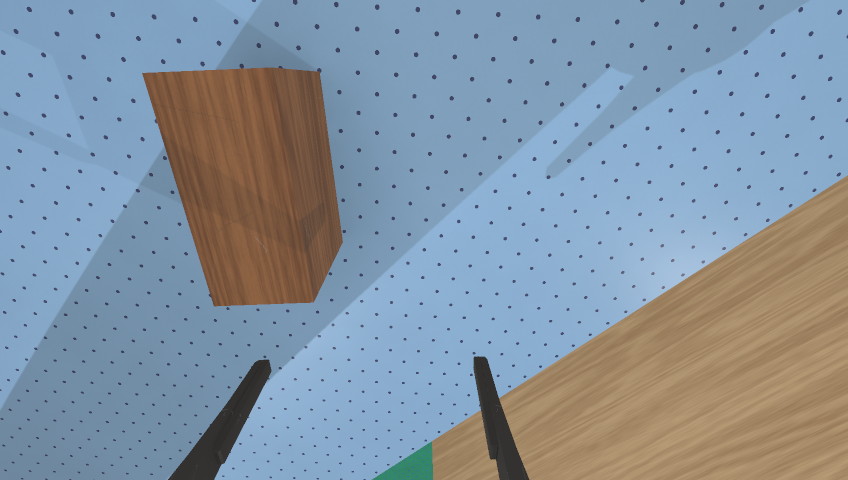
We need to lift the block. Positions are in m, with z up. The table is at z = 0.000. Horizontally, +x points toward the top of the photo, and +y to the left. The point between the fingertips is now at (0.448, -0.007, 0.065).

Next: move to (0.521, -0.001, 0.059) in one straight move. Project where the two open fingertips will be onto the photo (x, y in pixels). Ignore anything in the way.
(203, 99) and (460, 95)

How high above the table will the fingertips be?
0.059 m

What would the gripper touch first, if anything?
Nothing

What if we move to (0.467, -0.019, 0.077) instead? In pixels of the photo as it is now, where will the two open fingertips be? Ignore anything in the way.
(291, 336) and (535, 332)

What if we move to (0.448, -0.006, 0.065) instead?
(267, 364) and (469, 361)
